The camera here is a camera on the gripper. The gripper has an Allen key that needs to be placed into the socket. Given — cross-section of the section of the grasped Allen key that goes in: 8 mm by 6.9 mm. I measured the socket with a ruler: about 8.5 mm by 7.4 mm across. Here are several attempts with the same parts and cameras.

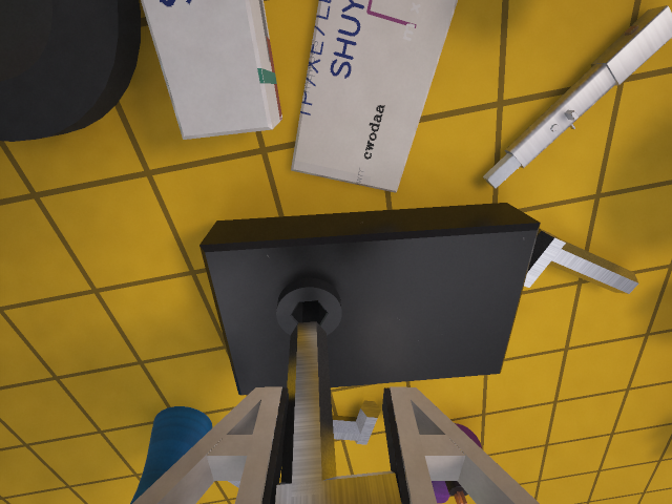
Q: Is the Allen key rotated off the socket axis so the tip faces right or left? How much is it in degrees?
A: left, 1°
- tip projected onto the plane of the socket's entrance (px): (308, 314)

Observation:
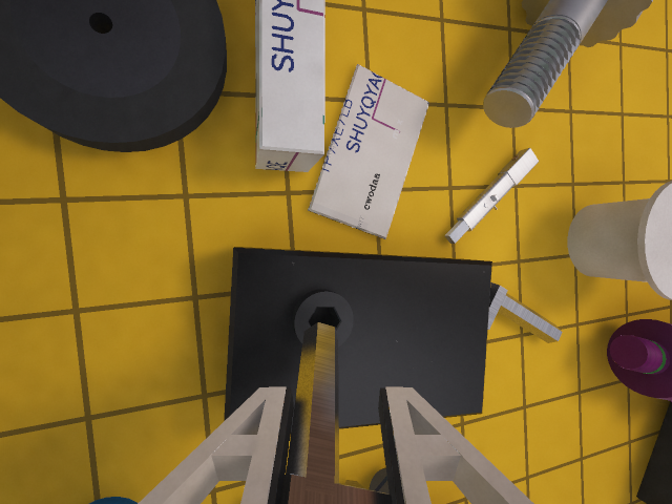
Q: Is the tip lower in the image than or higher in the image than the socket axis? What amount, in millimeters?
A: lower, 0.1 mm
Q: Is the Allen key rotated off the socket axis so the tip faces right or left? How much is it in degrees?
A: right, 15°
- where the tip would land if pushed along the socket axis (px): (311, 323)
